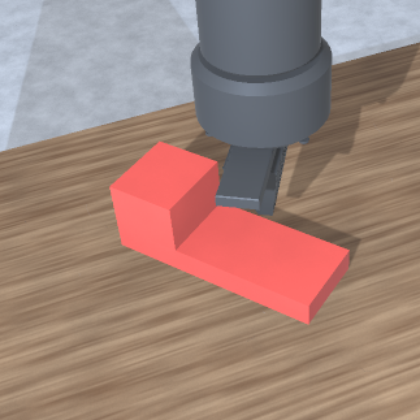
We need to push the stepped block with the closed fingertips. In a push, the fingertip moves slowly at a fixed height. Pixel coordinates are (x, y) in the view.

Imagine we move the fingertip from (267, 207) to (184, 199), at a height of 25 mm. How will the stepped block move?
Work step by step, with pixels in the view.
In the view, it goes mostly left.
The center of mass is at (205, 225). Projected to the push's height, it's at (204, 212).
The push's line passes above the center of mass.
Pushing left, above the center of mass, turns it counterclockwise.
Answer: It slides, and turns counterclockwise by about 20° (seen from above).
